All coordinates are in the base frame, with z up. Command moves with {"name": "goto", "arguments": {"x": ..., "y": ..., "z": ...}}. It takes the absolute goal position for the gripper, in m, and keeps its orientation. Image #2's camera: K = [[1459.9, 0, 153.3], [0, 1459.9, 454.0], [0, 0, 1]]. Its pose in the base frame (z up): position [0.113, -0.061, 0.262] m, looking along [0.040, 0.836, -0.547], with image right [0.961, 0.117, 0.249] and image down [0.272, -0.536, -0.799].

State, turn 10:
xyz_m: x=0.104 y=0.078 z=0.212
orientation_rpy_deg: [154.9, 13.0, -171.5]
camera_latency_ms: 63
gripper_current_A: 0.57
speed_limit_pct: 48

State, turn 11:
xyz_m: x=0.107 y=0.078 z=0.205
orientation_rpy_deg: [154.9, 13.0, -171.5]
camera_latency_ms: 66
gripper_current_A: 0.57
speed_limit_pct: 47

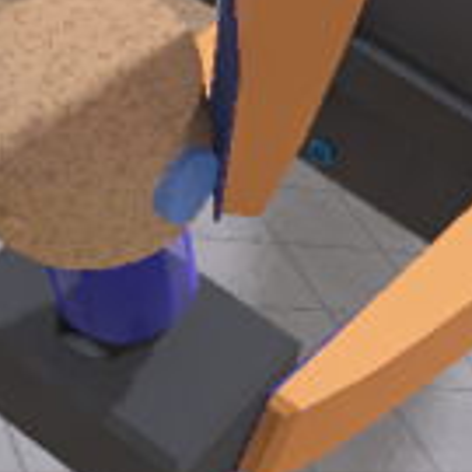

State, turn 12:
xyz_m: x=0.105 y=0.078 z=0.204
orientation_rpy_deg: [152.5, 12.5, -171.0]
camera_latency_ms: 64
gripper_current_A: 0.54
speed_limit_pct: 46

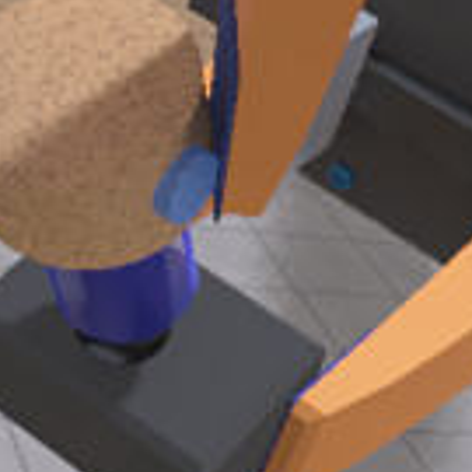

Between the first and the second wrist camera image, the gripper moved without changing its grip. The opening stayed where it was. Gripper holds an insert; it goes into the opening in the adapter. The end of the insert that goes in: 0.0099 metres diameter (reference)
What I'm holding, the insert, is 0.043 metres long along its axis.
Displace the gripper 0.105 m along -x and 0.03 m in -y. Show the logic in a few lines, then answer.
Now at x=0.105 y=0.078 z=0.204
Move by x=-0.105 y=-0.030 z=0.000
x: 0.105 - 0.105 = 0.000
y: 0.078 - 0.030 = 0.048
z: 0.204 + 0.000 = 0.204
So: {"name": "goto", "arguments": {"x": 0.000, "y": 0.048, "z": 0.204}}

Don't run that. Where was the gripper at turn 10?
x=0.104 y=0.078 z=0.212
